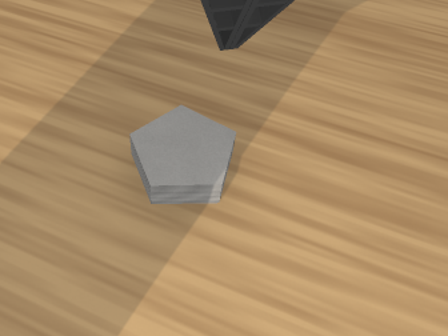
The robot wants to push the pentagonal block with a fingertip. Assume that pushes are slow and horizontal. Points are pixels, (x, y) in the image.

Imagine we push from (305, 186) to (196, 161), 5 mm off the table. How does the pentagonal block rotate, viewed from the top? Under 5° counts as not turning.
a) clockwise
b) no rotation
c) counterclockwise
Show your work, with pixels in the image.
In the image, it goes mostly left.
The center of mass is at (183, 156).
The push's line passes through the center of mass.
Pushing left, through the center of mass, slides it with almost no turn.
Answer: b
